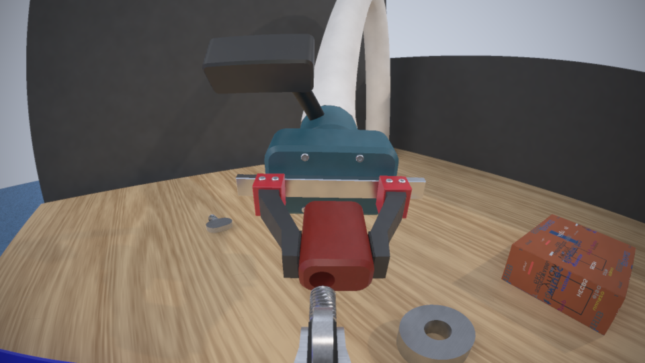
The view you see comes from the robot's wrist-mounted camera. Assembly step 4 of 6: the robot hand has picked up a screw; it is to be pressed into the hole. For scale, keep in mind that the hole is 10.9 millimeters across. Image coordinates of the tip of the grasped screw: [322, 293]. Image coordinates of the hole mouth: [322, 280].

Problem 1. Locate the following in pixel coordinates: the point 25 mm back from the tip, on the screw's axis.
[322, 350]

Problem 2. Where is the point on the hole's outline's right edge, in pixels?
[335, 280]

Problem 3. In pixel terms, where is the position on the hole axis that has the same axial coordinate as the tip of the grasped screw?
[322, 301]

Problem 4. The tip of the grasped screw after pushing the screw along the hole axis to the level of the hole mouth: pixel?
[322, 273]

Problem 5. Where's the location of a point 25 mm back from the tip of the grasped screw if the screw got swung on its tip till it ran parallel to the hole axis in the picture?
[323, 350]

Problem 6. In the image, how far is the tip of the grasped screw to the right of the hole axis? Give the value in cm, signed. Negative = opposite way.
0.04

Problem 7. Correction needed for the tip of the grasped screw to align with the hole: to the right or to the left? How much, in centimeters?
Left, 0.04 cm

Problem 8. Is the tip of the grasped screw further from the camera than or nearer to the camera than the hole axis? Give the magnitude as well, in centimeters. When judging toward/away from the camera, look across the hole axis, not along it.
Nearer, 0.46 cm

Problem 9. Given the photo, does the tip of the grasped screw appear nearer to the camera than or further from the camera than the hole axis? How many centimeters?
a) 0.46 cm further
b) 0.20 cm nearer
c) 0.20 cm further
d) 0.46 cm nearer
d
